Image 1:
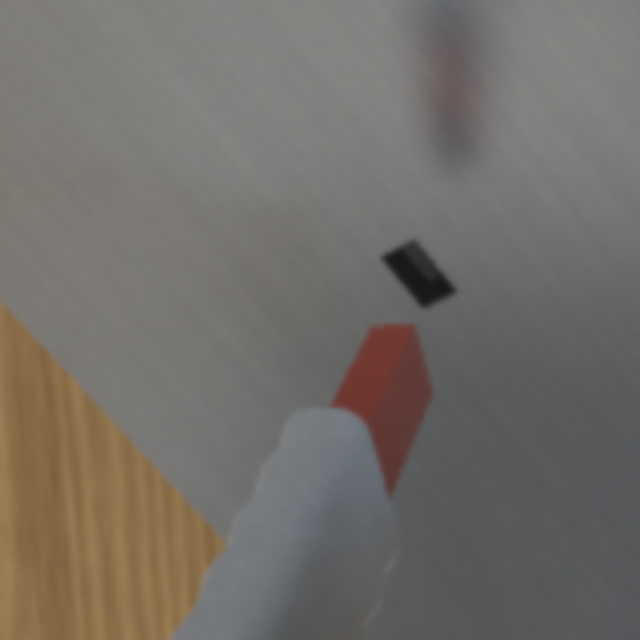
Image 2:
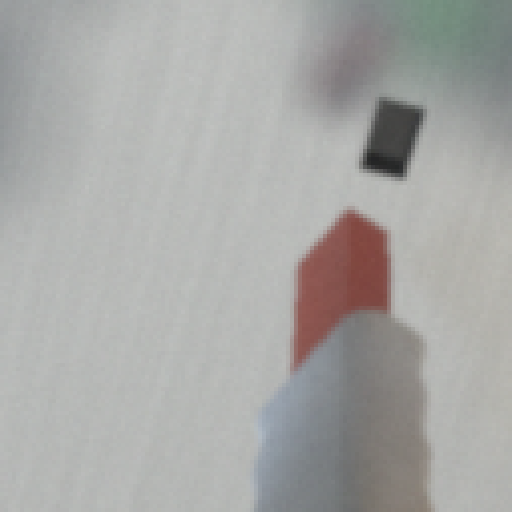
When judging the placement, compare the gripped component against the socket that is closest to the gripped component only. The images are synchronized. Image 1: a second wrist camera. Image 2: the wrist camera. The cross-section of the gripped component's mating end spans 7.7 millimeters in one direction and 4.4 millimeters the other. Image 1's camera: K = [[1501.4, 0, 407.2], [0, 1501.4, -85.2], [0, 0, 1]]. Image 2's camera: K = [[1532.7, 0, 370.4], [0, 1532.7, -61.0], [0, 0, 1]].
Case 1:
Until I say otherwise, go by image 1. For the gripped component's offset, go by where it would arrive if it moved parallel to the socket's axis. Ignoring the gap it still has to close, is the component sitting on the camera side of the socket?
Yes
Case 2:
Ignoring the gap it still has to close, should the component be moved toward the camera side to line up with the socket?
No
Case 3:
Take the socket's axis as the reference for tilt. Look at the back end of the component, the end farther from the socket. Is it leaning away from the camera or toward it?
Toward it
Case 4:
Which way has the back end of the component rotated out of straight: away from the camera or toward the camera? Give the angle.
Toward the camera, 4°
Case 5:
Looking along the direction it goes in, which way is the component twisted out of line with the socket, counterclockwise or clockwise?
It's twisted 21° clockwise out of line.
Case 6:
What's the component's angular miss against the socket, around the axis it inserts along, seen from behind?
21 degrees clockwise
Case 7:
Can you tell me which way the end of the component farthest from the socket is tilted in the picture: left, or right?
Left
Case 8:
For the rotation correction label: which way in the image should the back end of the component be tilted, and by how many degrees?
Right, 8°
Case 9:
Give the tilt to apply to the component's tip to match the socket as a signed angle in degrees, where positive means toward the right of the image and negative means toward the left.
-8°
